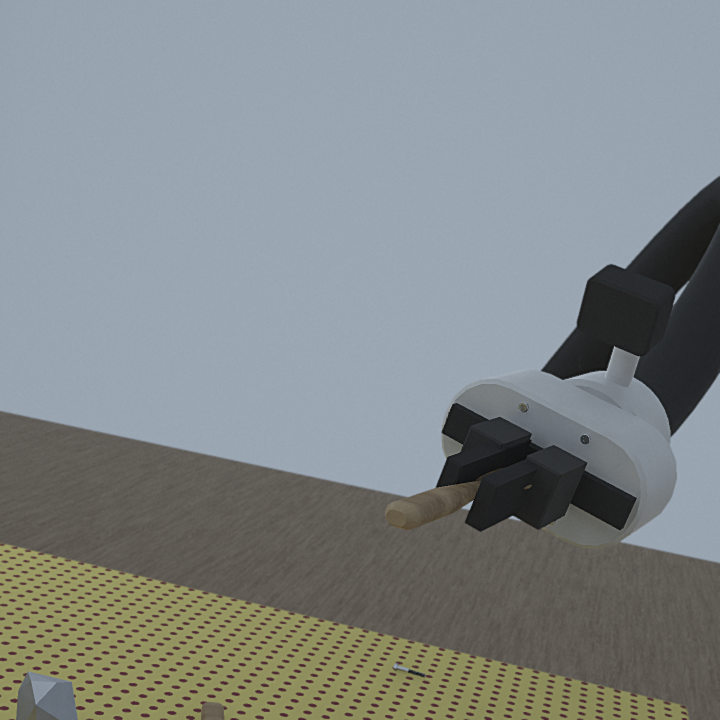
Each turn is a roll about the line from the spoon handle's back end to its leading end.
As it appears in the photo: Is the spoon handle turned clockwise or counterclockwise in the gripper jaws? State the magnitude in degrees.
Counterclockwise, 14°

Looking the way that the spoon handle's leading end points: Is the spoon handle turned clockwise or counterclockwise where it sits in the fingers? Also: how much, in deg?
Clockwise, 14°

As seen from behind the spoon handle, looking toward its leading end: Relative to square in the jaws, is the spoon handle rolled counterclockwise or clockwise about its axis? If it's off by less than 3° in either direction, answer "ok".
Clockwise

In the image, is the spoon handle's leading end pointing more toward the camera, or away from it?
Toward
